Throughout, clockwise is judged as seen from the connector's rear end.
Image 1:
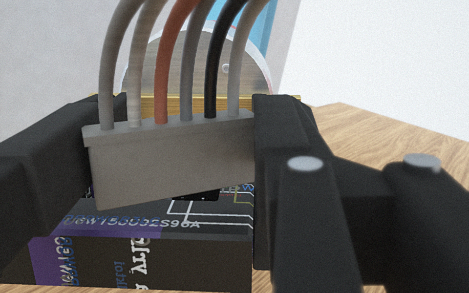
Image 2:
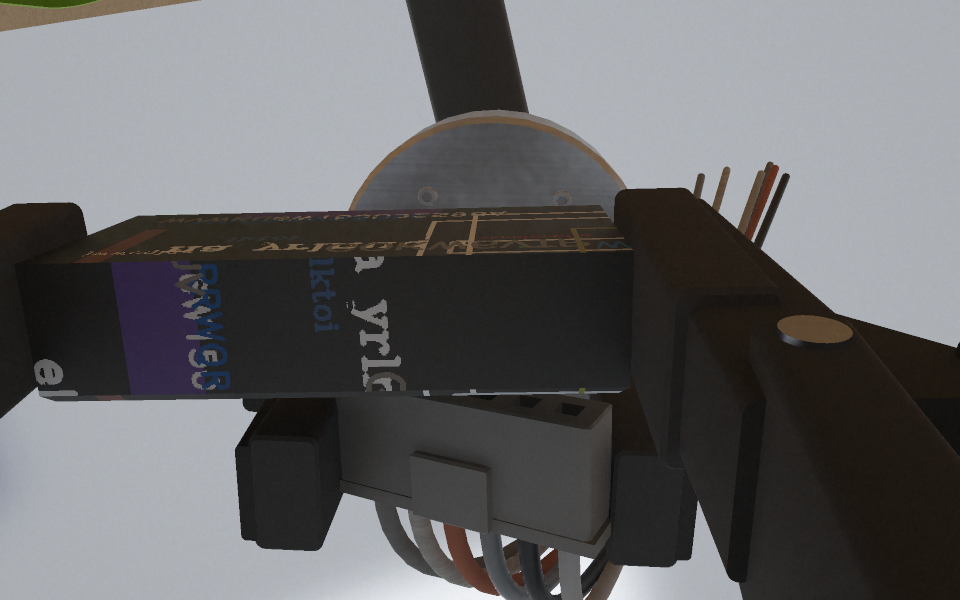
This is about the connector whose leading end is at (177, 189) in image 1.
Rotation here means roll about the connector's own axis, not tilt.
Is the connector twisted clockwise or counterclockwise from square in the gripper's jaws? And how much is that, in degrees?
Counterclockwise, 25°
